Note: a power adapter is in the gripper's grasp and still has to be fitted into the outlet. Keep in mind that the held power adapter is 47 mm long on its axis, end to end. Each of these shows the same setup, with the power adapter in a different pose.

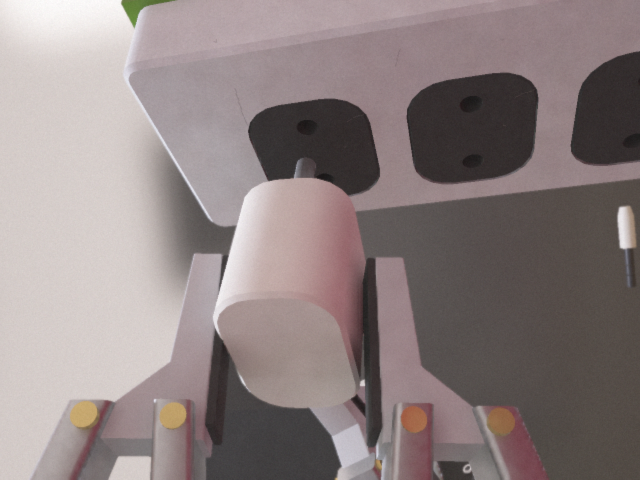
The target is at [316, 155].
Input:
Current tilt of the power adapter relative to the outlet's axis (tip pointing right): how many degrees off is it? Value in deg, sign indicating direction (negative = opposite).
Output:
5
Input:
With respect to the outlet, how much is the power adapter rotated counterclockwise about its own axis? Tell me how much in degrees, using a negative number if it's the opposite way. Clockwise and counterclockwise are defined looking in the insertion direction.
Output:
-1
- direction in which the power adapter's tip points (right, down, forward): [0.10, -0.71, 0.69]

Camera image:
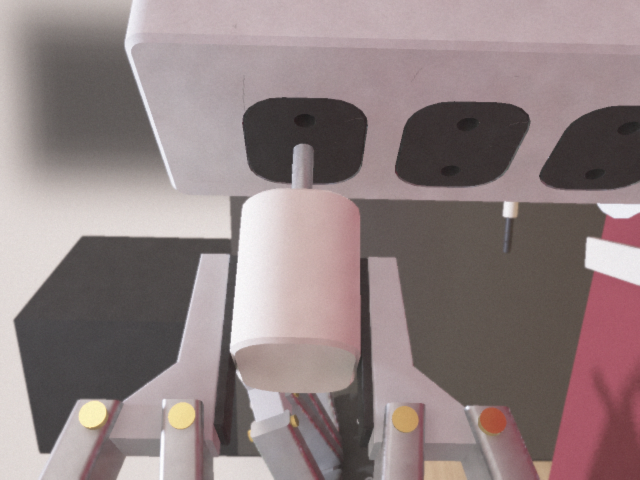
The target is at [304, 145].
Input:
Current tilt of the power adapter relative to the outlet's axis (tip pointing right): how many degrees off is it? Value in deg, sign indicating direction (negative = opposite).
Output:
1
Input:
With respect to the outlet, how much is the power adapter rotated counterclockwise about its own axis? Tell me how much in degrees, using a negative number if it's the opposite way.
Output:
0
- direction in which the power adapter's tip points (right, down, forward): [0.02, -0.89, 0.45]

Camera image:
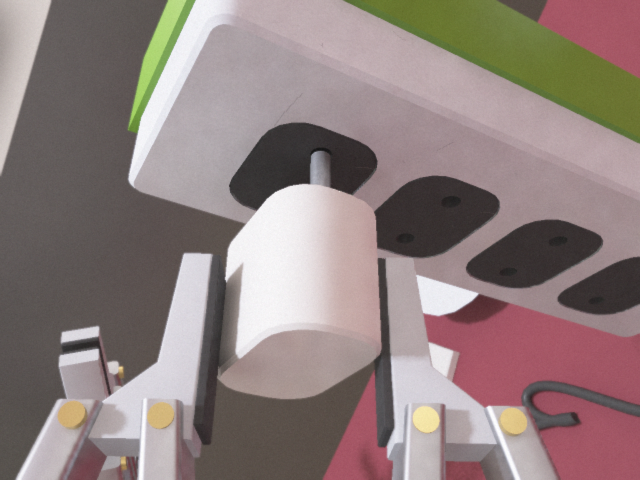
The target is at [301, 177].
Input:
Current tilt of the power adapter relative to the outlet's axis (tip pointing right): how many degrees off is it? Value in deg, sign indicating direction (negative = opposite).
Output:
0
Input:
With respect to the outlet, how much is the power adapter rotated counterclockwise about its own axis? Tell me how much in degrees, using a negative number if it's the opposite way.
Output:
0
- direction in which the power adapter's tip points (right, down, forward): [0.01, -0.84, 0.54]

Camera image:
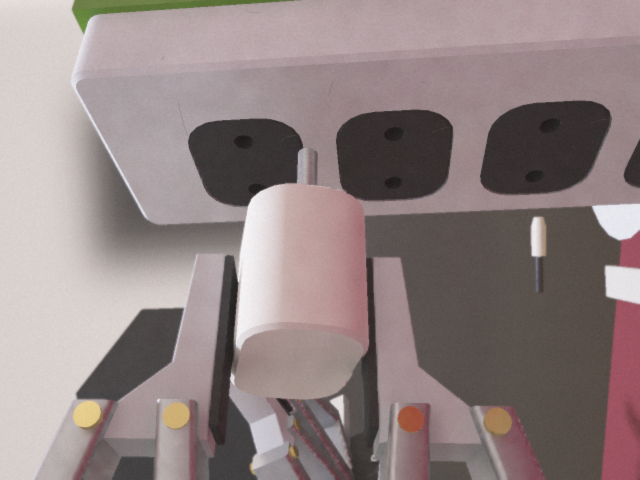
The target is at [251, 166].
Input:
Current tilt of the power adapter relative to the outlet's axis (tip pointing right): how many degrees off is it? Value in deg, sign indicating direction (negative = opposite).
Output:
0
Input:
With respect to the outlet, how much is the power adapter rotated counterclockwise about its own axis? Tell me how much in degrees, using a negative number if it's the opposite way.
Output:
-16
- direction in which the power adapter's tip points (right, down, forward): [0.01, -0.84, 0.54]

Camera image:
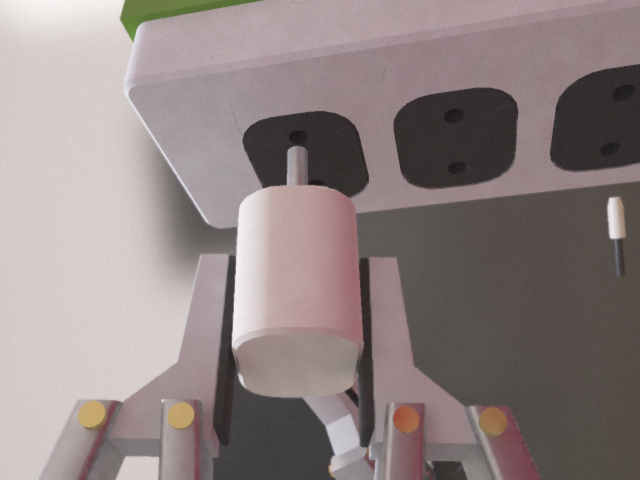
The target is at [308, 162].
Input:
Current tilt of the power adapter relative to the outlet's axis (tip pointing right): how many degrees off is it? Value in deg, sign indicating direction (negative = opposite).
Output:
-2
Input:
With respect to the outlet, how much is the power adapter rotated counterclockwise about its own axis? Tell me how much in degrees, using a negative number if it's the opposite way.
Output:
-13
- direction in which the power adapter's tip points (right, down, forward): [-0.02, -0.86, 0.51]

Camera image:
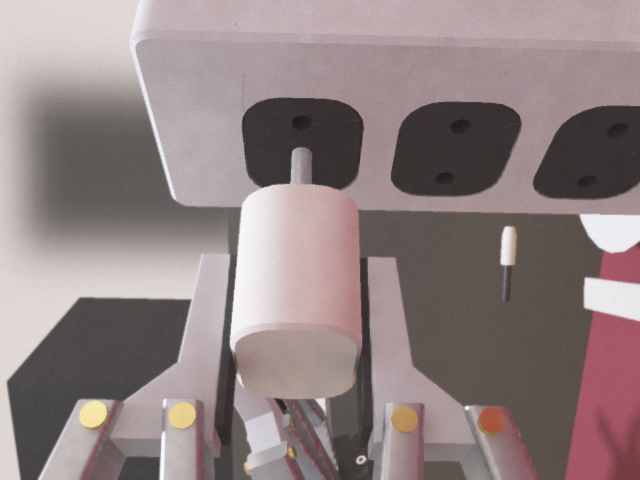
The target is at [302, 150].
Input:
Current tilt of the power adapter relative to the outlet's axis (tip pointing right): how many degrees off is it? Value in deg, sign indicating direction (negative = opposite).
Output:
0
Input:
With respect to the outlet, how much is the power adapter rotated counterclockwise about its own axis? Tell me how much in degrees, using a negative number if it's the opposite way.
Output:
0
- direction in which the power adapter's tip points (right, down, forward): [0.01, -0.84, 0.54]

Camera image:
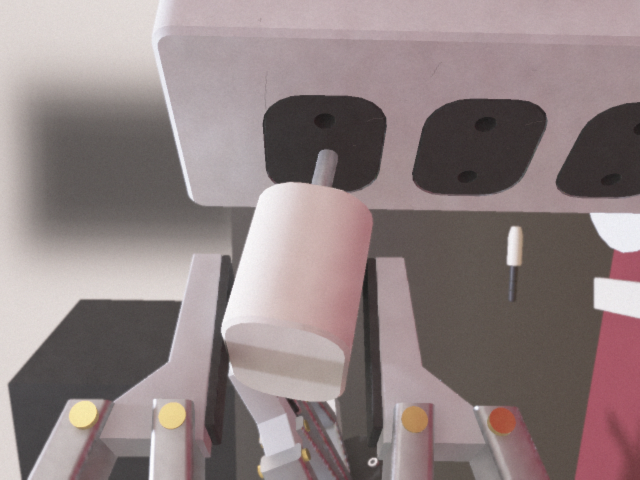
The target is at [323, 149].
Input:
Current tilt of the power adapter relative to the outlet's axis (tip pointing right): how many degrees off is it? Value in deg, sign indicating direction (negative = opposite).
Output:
10
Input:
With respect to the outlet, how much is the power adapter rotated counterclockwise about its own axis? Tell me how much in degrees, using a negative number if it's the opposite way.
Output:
0
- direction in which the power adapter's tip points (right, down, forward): [0.18, -0.82, 0.54]
